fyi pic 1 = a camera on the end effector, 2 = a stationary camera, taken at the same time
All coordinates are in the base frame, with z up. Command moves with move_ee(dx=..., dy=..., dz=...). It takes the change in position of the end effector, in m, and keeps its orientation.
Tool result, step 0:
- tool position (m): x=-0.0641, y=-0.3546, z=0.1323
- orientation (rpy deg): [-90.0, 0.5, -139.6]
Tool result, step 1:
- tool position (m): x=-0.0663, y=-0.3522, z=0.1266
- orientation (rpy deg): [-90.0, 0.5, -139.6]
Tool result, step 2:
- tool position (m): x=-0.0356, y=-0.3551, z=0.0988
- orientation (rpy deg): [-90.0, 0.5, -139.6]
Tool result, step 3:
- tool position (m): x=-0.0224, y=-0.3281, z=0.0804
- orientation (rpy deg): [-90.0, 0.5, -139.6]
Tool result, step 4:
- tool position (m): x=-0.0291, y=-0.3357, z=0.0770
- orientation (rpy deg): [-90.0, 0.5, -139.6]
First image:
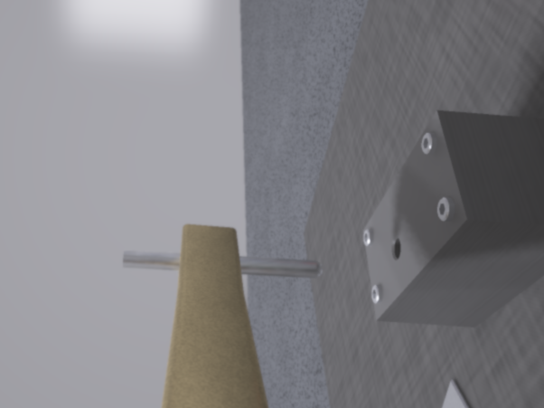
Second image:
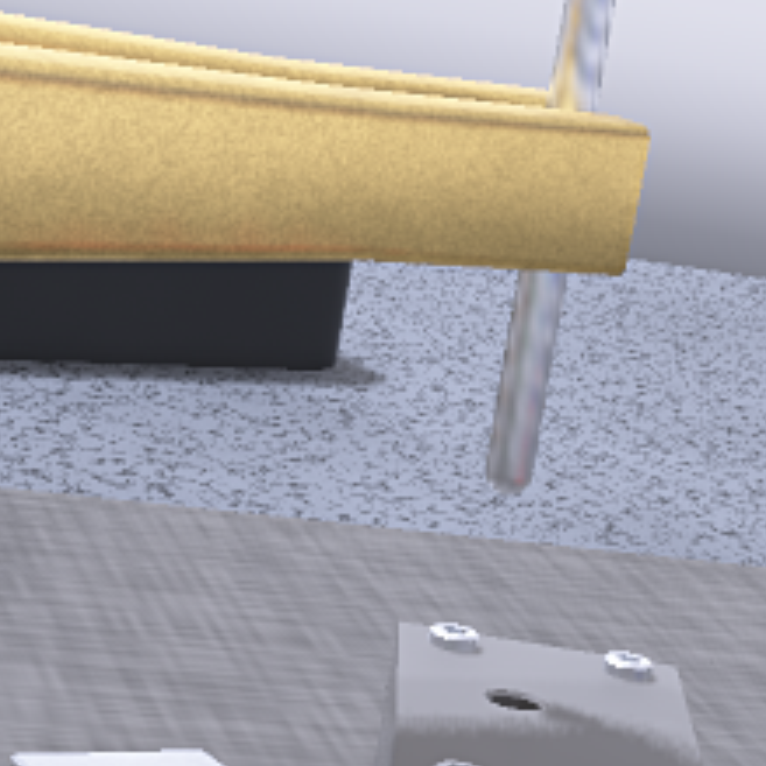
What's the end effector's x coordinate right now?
-0.0291 m
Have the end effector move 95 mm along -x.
move_ee(dx=-0.0950, dy=0.0000, dz=0.0000)
